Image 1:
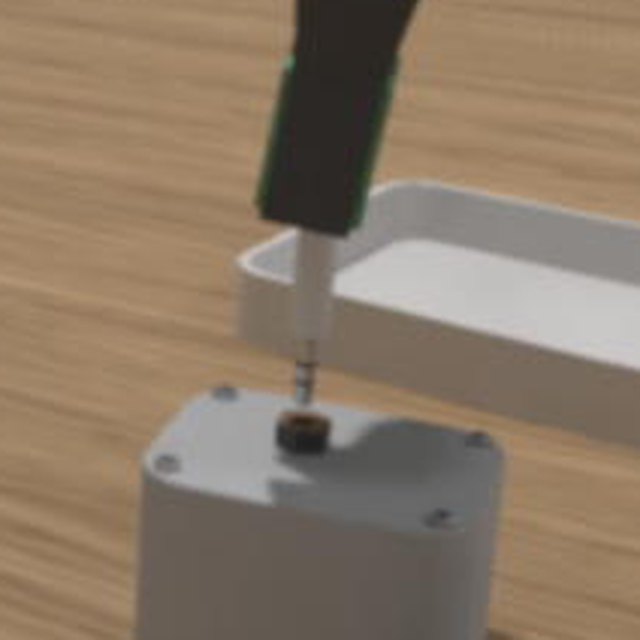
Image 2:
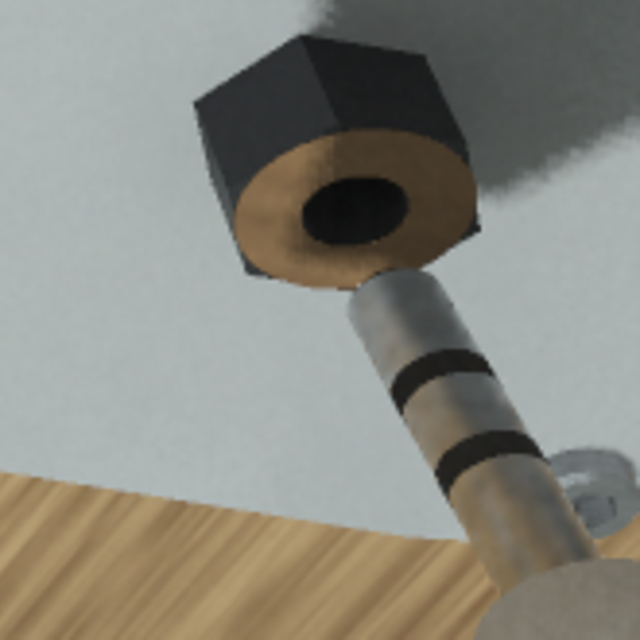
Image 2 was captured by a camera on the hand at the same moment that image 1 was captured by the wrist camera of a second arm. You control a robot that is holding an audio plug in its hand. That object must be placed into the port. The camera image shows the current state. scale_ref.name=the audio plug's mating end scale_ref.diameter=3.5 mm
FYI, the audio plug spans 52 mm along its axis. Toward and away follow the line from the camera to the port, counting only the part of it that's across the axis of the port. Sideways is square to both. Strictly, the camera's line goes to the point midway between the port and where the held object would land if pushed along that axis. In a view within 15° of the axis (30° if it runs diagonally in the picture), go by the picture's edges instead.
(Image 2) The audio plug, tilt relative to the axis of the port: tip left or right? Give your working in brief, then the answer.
Tip at (388, 290)
10 mm back along its center line: (519, 520)
If it were straight, that would be at (487, 523)
The difference has a component of 30.5 px right
At about 31.52 px/mm, that's 30.5 / 31.52 = 1.0 mm
Its back end leans asin(1.0 / 10) = 6° that way, so its tip points left
So: Left

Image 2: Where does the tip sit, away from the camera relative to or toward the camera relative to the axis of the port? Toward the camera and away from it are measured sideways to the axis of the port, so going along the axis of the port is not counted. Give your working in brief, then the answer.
Image 2: tip at (388, 290), port at (354, 210)
Image 1: tip at (301, 403), port at (304, 420)
Let g be the gap along the axis, d the offset away from image 2's camera, and s the offset to the right in image 2
s ≈ 0.0 mm
In image 2 it looks 3.0 mm out along the axis: 0.77 g + 0.64 d = 3.0
In image 1 it looks 2.9 mm out along the axis: 0.92 g - 0.17 d - 0.36 s = 2.9
Solving: g = 3.3 mm, d = 0.7 mm
So: Away

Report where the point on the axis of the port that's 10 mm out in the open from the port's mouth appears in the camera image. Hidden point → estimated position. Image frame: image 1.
(308, 367)

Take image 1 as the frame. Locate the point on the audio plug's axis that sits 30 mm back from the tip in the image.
(317, 244)

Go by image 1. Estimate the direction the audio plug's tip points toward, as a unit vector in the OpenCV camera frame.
[0.00, 0.91, 0.41]

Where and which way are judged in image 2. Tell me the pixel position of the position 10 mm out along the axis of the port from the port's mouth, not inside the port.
(448, 430)

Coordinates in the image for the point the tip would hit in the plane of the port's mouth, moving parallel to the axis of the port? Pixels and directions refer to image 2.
(359, 222)

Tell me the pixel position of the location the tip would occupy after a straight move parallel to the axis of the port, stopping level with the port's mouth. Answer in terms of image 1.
(300, 420)

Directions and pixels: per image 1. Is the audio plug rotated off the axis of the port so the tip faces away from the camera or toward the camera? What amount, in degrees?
Away, 6 degrees

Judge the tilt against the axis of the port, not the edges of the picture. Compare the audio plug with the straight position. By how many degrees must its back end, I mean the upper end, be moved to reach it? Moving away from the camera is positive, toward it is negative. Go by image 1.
+6°
